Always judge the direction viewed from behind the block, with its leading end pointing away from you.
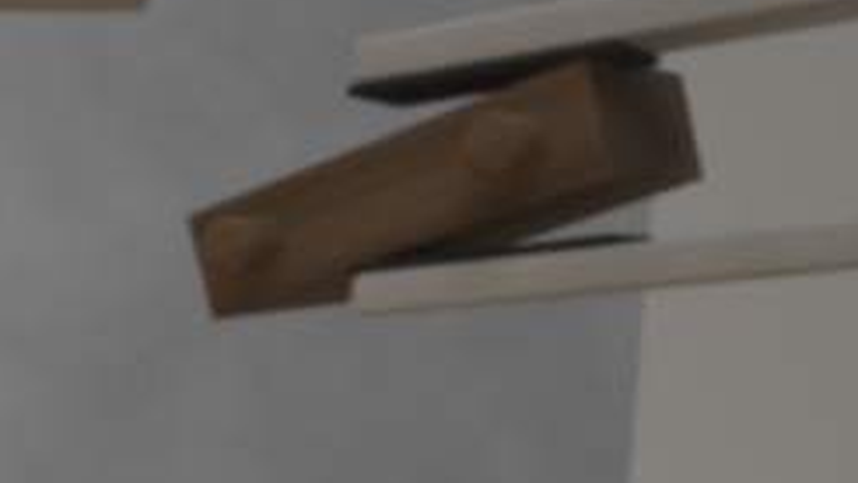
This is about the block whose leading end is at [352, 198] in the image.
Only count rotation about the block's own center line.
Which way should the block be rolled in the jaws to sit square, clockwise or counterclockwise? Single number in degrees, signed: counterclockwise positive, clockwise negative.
13

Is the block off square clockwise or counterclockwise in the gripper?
clockwise
